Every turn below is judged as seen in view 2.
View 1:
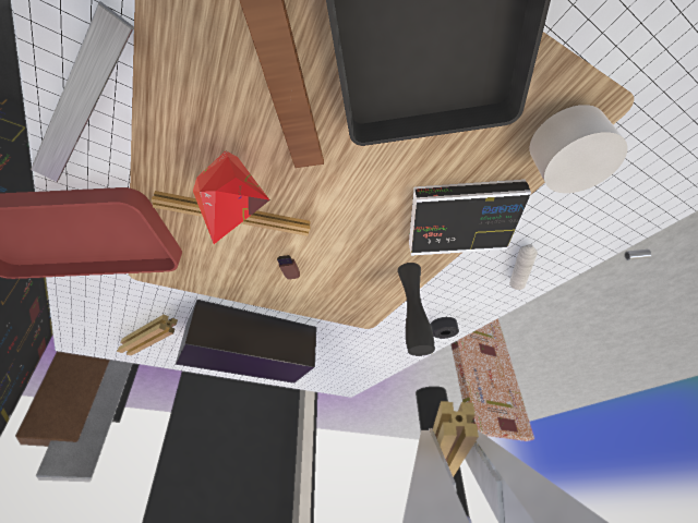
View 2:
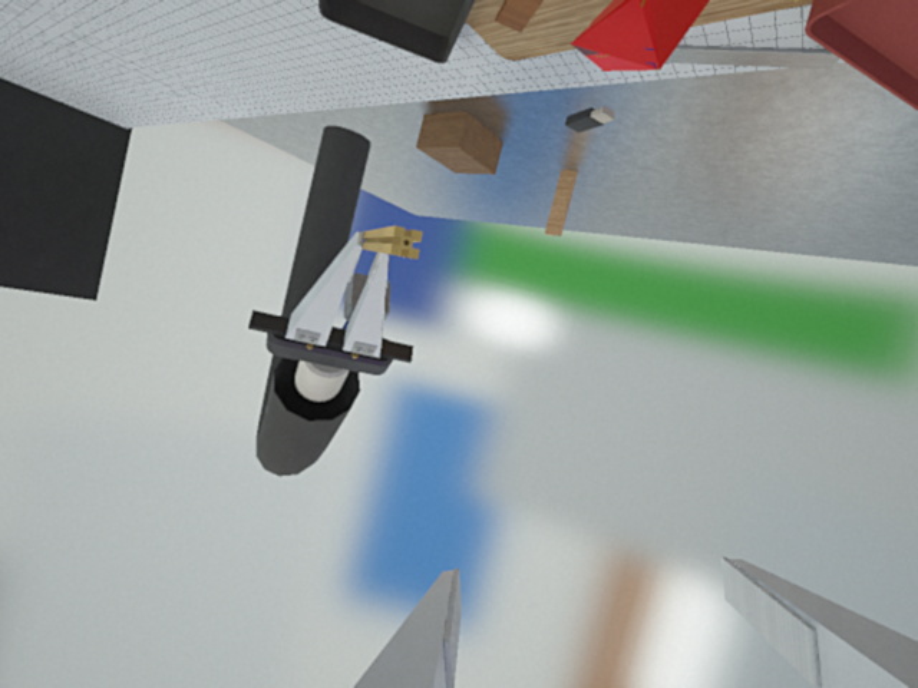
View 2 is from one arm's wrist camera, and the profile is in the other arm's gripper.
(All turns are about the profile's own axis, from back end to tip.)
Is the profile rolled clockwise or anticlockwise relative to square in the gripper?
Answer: anticlockwise
